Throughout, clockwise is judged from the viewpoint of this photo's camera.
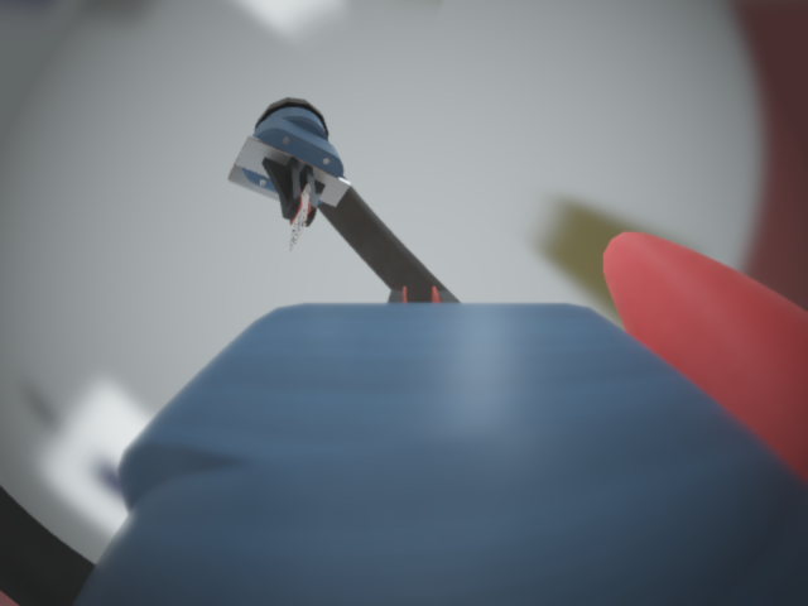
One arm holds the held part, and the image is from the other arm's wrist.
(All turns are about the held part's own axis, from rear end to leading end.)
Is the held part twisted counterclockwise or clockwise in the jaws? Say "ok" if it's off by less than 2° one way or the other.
counterclockwise
